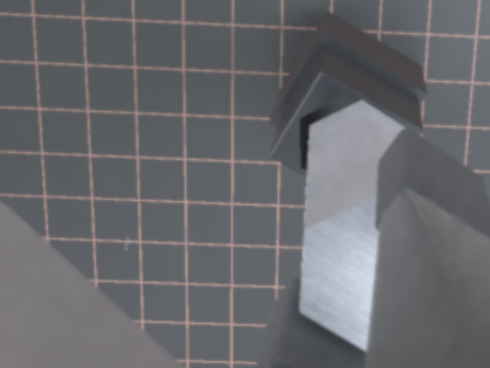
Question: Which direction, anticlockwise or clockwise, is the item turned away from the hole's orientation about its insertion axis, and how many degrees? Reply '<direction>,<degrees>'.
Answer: clockwise,3
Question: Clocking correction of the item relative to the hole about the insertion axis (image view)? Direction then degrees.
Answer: CCW 3 deg
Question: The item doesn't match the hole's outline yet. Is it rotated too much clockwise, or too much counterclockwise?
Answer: It's rotated too much clockwise.
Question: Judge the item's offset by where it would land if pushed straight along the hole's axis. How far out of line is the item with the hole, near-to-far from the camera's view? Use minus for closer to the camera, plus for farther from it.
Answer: -5.5 mm
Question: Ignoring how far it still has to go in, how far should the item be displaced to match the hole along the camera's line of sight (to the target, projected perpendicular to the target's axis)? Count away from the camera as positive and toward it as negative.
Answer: +5.5 mm
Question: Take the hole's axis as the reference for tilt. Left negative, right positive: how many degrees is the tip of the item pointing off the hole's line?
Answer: -3°
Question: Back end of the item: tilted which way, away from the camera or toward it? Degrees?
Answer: Toward the camera, 7°
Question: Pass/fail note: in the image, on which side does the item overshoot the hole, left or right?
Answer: Right
